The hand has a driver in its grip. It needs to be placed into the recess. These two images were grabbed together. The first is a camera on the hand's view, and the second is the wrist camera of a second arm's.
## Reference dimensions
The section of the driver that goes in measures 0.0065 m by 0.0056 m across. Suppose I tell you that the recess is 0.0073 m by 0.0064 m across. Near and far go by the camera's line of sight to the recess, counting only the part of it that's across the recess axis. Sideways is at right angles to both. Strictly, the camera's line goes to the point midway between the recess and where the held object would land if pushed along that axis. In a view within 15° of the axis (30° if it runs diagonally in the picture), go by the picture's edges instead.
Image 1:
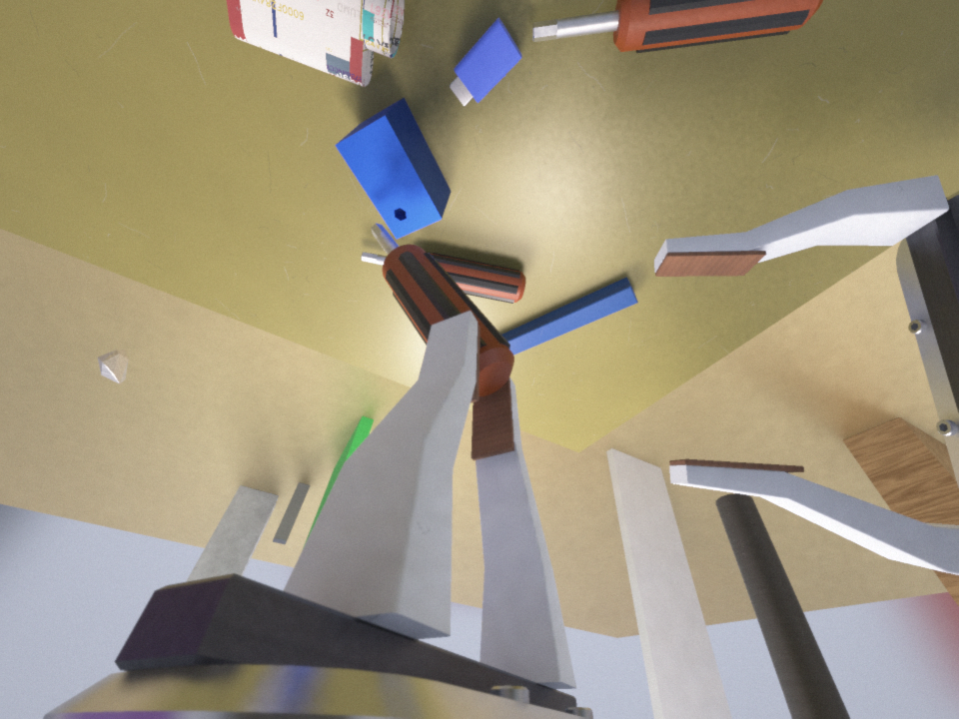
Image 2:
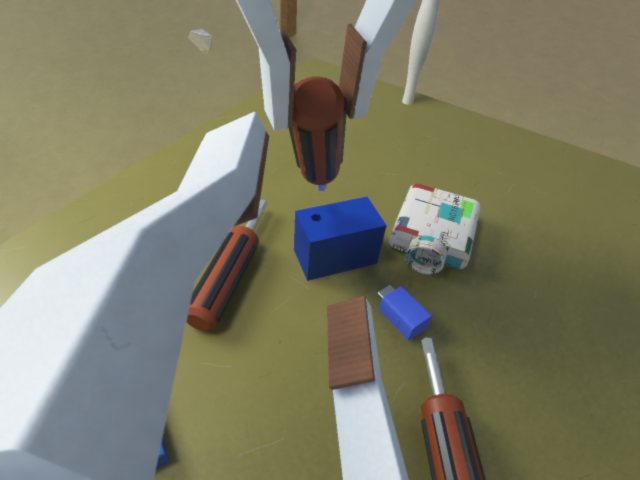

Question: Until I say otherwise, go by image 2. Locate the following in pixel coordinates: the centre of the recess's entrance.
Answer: (316, 217)
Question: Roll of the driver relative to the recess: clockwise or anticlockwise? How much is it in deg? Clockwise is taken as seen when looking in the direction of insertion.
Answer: 8° anticlockwise
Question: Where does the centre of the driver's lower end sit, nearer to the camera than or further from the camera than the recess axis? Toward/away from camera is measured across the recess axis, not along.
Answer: further
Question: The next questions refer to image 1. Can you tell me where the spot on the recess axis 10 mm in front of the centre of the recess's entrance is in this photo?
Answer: (395, 223)
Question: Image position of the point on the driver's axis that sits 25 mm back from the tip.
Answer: (395, 253)
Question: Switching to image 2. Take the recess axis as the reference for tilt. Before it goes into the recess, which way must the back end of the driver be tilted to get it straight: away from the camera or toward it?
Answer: The back end must be tilted 34° away from the camera.
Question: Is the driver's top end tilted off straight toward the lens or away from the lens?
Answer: Toward the lens, 34 degrees.
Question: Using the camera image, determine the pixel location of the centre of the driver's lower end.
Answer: (321, 186)
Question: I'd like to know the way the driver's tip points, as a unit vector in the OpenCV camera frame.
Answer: [0.05, 0.17, 0.98]
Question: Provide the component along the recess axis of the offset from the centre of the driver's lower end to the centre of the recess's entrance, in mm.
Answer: 19.8
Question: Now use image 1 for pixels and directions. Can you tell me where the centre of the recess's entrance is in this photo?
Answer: (400, 214)
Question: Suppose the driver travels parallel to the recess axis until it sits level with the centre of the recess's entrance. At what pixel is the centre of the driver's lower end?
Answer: (387, 211)
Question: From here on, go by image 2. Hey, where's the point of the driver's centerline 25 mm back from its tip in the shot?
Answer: (320, 173)
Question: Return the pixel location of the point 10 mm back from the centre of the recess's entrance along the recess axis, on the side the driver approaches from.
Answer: (317, 205)
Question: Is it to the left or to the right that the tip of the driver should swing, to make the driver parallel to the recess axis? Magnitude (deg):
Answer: 3° left
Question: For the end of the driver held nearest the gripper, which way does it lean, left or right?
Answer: left
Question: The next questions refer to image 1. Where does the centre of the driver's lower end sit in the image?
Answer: (376, 229)
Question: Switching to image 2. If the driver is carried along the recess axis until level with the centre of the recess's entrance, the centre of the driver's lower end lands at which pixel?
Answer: (319, 210)
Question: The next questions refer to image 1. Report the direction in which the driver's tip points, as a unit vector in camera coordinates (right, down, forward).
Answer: [-0.49, -0.64, 0.59]
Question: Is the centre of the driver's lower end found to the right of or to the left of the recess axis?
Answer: left
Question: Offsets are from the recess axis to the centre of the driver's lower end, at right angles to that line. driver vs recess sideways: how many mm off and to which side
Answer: 6.3 mm, left
